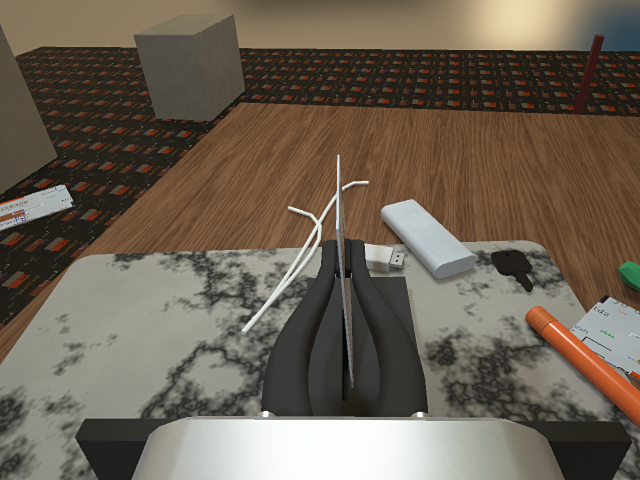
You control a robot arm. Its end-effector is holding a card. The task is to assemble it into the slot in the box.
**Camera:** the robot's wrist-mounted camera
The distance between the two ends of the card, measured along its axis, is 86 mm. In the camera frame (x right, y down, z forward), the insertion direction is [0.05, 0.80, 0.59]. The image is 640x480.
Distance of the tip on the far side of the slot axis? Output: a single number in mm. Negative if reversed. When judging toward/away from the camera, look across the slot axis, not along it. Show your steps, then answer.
Tip at (351, 340), slot at (345, 350)
Gap along the axis ≈ 5.8 mm
Pushed straight in, it lands at (351, 348)
Its miss has a component of 1.5 px away from the camera
Scale that way ≈ 1.6 px/mm
Offset = 1.5 / 1.6 = 0.9 mm
Answer: 0.9
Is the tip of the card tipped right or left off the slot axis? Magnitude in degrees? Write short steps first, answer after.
Tip at (351, 340)
50 mm back along its center line: (344, 261)
If it were straight, that would be at (350, 261)
The difference has a component of 5.7 px left
At about 2.38 px/mm, that's 5.7 / 2.38 = 2.4 mm
Its tail end leans asin(2.4 / 50) = 3° that way, so its tip points right
Answer: right, 3°
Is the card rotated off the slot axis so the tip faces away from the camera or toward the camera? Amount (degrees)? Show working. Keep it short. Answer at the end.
Tip at (351, 340)
50 mm back along its center line: (344, 261)
If it were straight, that would be at (350, 261)
The difference has a component of 0.1 px away from the camera
At about 1.51 px/mm, that's 0.1 / 1.51 = 0.1 mm
Its tail end leans asin(0.1 / 50) = 0° that way
Answer: 0°
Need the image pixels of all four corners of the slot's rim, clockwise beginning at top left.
(342, 309), (347, 309), (348, 399), (342, 399)
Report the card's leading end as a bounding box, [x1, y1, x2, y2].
[349, 303, 353, 385]
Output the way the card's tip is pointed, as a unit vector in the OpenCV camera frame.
[0.10, 0.80, 0.59]
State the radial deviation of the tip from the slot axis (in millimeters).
3.3 mm
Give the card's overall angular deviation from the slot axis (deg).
3°
